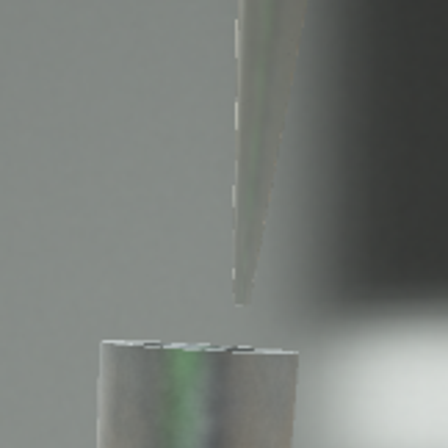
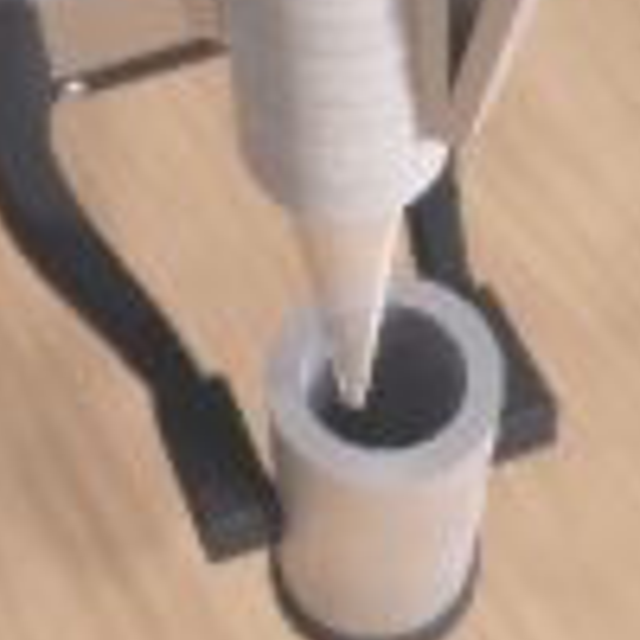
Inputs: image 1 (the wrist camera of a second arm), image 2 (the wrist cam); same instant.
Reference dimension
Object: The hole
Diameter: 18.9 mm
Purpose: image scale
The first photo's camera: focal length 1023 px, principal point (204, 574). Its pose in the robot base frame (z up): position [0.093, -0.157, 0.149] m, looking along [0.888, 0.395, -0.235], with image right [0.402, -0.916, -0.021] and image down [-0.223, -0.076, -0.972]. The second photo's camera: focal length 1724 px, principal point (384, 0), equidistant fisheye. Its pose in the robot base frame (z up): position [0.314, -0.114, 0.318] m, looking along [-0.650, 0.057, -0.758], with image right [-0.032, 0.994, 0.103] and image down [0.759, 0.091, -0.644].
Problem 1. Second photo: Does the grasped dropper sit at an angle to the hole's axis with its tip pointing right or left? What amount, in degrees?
right, 1°

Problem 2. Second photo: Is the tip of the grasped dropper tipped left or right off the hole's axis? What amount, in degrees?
right, 1°

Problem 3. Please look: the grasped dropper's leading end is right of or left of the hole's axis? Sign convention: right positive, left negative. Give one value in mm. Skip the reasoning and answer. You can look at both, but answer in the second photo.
-3.3

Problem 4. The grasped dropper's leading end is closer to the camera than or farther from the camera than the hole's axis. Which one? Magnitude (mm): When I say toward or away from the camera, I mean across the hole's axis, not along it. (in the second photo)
closer, 5.7 mm

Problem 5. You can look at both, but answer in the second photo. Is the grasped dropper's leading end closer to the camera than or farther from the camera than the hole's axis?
closer

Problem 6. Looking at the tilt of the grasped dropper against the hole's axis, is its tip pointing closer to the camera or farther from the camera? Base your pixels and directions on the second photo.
farther

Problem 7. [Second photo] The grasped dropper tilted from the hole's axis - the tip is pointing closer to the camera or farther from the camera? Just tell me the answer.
farther

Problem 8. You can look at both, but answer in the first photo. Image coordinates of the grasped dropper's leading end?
(240, 305)

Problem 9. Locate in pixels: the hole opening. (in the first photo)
(199, 346)

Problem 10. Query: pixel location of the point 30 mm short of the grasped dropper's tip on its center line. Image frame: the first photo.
(264, 70)

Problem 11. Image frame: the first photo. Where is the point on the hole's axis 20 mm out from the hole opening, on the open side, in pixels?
(208, 190)

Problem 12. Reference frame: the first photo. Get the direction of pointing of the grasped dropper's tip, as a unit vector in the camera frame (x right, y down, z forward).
[-0.10, 0.97, 0.21]

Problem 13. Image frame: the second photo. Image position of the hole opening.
(384, 375)

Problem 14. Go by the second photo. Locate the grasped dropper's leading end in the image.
(353, 397)

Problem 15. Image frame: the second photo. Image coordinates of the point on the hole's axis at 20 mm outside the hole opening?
(389, 288)

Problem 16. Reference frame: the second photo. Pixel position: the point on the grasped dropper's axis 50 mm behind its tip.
(344, 156)

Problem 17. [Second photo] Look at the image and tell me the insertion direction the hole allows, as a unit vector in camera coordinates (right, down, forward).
[-0.03, 0.63, 0.77]

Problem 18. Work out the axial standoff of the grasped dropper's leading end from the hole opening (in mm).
5.8 mm

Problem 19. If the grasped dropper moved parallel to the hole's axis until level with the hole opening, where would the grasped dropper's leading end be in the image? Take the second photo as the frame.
(353, 420)

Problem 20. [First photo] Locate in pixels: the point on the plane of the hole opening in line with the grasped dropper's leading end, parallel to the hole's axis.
(237, 348)
